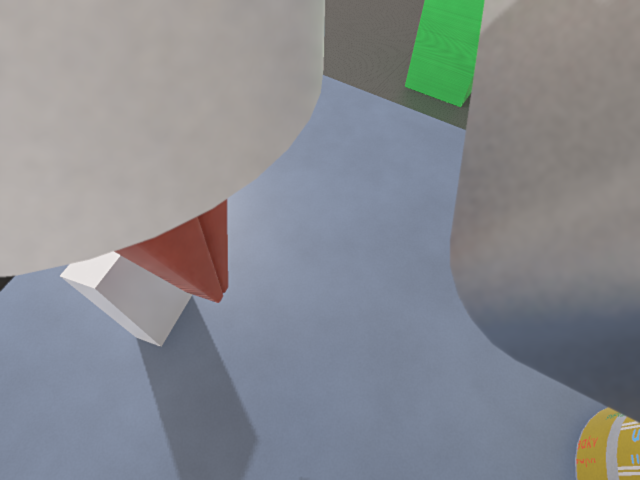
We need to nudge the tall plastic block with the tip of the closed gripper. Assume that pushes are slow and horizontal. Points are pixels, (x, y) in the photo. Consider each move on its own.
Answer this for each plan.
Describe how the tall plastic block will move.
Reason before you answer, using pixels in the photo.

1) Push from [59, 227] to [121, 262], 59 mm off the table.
Center of mass: [140, 287]
The push is 59 mm up, and the edge of the base is 7 mm past the center of mass.
Tipping takes table friction over about 0.1, and most tables have more.
Answer: It starts to tip over.

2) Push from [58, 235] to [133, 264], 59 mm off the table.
Center of mass: [140, 287]
The push is 59 mm up, and the edge of the base is 7 mm past the center of mass.
Tipping takes table friction over about 0.1, and most tables have more.
Answer: It starts to tip over.
